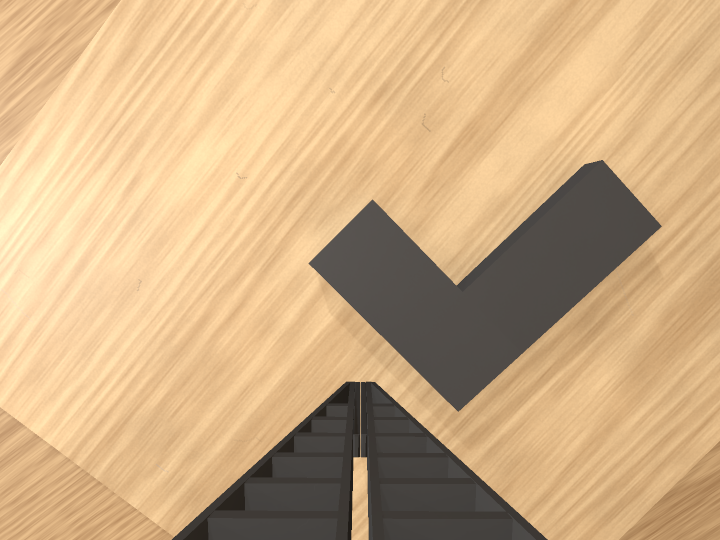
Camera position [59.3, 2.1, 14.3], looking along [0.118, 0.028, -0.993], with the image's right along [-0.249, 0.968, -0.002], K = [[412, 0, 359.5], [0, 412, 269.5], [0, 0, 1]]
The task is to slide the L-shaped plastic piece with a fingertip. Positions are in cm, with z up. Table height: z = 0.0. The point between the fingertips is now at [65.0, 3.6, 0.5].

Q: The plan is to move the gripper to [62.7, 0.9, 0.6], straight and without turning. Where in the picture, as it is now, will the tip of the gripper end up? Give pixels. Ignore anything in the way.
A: [299, 309]

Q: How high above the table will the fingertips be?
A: 0.6 cm

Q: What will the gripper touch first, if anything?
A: Nothing
